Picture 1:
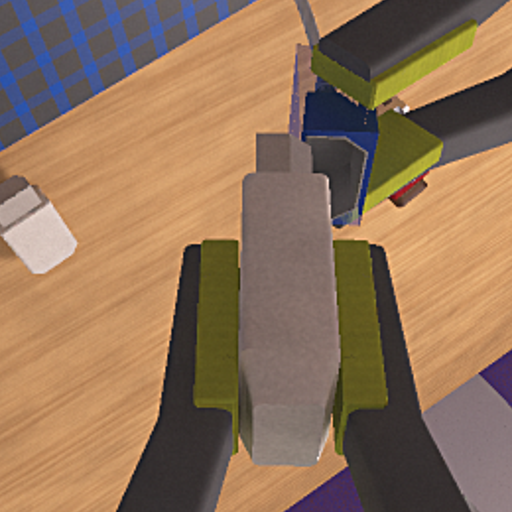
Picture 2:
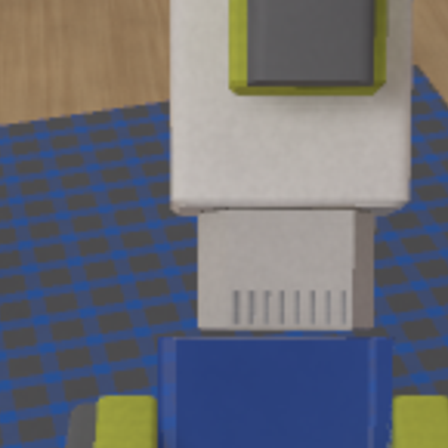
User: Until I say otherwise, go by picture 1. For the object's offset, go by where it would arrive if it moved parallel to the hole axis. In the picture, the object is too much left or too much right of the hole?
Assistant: Too much left

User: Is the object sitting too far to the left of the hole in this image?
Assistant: Yes

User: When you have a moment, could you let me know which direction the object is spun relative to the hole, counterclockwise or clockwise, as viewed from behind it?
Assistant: Counterclockwise

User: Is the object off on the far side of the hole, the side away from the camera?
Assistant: No
